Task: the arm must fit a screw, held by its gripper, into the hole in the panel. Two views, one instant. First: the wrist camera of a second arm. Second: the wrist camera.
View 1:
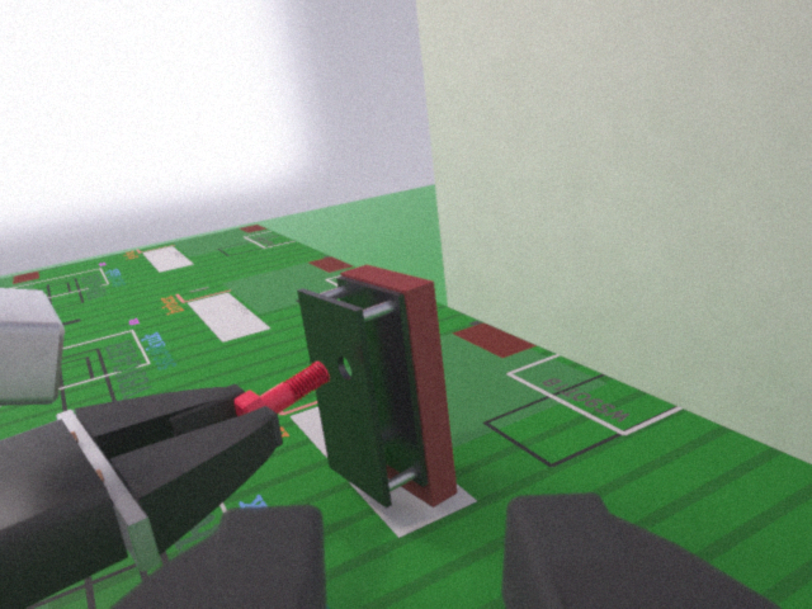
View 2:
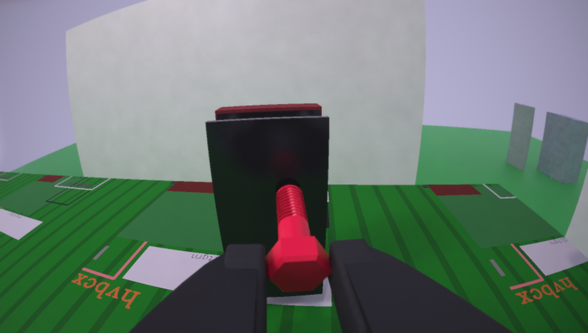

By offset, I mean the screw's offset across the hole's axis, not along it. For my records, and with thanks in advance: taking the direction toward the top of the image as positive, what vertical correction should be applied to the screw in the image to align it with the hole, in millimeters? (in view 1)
-2.3 mm
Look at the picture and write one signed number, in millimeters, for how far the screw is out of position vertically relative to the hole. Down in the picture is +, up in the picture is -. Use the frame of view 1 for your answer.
-2.3 mm
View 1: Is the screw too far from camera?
No
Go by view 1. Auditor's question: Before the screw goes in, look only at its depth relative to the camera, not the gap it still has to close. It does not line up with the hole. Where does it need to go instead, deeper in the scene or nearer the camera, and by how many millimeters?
Deeper in the scene, 1.0 mm
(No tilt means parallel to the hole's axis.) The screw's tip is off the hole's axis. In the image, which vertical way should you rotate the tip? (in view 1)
Down
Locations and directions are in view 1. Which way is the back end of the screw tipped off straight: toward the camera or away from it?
The back end is tipped away from the camera.
